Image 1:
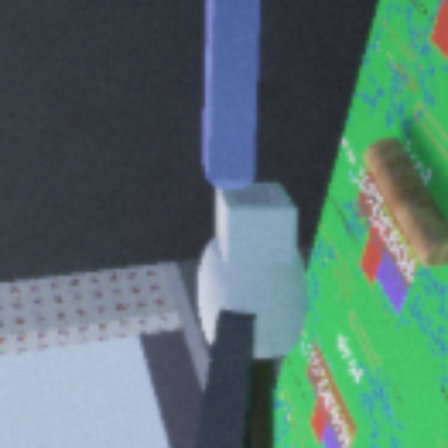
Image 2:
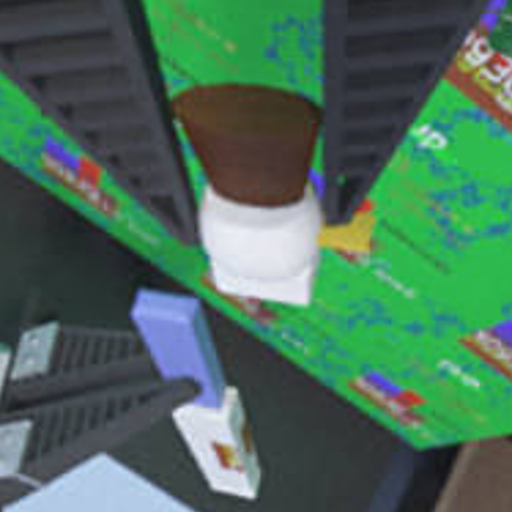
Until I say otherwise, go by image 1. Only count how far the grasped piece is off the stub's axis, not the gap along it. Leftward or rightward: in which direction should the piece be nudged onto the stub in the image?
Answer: Leftward
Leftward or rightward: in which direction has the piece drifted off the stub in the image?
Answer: Rightward
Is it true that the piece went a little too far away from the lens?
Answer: Yes
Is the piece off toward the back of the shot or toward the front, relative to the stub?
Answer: Toward the back
